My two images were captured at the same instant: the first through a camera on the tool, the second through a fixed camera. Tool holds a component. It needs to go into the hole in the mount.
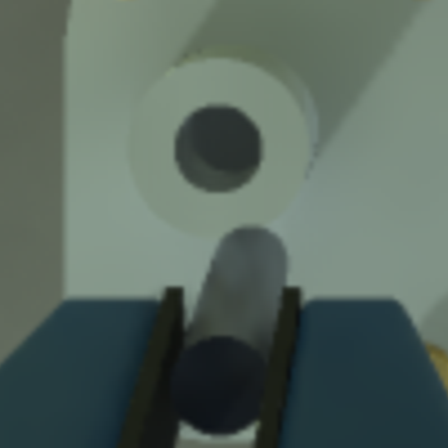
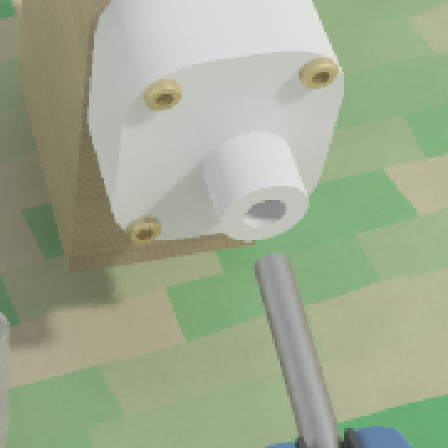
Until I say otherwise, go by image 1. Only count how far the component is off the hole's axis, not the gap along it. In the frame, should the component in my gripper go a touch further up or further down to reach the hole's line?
up

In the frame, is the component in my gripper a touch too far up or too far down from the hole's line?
down

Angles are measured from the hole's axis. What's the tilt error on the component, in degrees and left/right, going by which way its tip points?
3° left

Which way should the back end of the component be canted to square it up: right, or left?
It should be canted left.

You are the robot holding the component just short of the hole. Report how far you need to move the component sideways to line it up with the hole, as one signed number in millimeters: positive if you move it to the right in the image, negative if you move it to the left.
-3.8 mm

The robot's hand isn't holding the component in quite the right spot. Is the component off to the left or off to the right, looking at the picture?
It's off to the right.

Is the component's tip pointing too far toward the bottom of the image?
Yes

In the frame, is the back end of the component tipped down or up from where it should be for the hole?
up
